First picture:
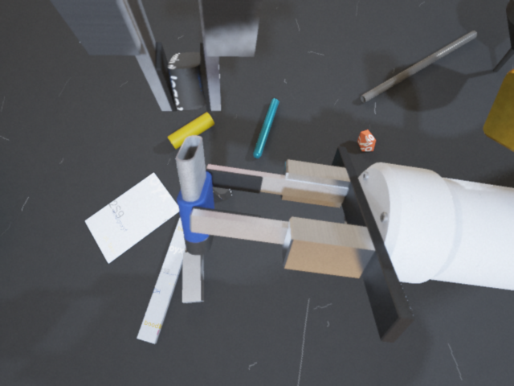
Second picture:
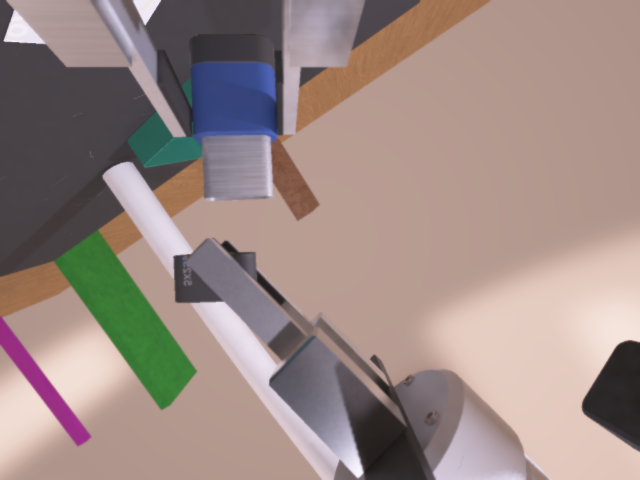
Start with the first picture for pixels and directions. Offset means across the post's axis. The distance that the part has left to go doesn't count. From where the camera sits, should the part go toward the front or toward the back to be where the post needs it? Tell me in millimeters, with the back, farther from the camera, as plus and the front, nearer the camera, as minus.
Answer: -8.7 mm
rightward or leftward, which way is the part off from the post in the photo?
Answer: rightward
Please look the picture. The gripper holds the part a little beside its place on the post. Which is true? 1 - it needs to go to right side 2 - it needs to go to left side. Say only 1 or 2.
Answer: 2
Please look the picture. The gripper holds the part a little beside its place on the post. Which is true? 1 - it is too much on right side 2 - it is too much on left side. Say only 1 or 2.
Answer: 1
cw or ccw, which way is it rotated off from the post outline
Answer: ccw
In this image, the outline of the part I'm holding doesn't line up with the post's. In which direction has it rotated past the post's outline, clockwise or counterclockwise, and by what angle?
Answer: Counterclockwise, 9°.
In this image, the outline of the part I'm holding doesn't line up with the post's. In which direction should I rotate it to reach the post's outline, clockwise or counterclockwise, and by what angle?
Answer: Clockwise, 9°.
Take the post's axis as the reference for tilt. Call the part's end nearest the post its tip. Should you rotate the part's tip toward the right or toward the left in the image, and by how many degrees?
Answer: Toward the left, 3°
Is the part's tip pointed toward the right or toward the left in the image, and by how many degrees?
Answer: Toward the right, 3°
